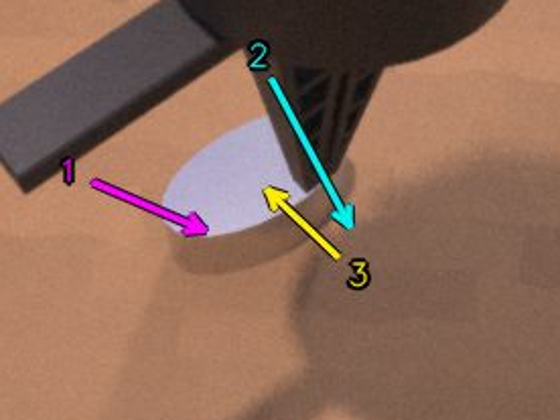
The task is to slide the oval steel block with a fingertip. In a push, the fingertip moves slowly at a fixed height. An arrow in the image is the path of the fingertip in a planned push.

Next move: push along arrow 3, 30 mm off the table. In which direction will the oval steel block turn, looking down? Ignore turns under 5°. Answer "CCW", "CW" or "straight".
straight
